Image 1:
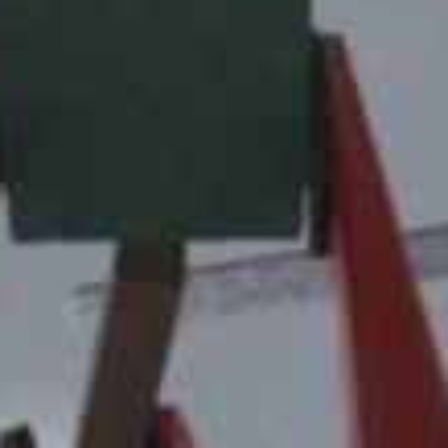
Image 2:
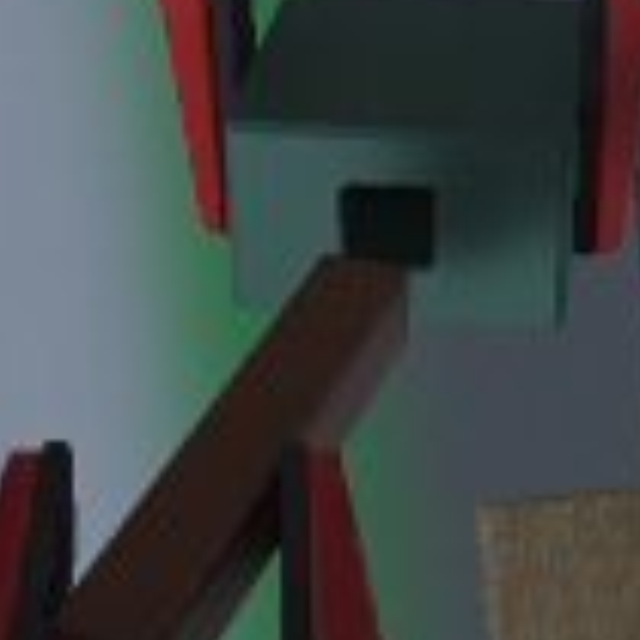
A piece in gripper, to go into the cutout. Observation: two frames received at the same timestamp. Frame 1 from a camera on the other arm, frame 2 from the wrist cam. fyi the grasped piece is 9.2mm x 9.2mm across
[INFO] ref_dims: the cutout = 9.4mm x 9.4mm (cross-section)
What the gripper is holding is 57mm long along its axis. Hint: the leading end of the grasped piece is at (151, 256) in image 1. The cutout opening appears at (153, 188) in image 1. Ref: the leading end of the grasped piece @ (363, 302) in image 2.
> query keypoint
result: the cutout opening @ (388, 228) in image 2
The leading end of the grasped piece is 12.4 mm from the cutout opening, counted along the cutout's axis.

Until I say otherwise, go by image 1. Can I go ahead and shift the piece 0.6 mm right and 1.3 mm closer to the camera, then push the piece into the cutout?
No. Tilt the piece's tail end 11° right, pivoting on its leading end. Then make that move, and slide it straight in.

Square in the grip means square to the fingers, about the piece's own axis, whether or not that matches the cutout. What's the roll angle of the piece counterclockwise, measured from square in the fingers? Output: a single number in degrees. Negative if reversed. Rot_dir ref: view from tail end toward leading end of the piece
0
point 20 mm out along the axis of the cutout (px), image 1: (158, 307)
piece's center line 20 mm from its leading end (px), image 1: (127, 364)
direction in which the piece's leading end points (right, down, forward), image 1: [0.20, -0.81, -0.55]
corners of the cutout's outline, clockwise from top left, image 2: (340, 183), (436, 189), (435, 273), (341, 267)
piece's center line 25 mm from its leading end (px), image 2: (264, 445)
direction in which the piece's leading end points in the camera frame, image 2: [0.37, -0.52, 0.77]
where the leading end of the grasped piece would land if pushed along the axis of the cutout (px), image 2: (381, 239)
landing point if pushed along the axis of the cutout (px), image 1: (148, 181)

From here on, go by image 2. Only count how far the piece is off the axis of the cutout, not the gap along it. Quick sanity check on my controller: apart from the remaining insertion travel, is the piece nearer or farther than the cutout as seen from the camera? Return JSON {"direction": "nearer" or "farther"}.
{"direction": "farther"}
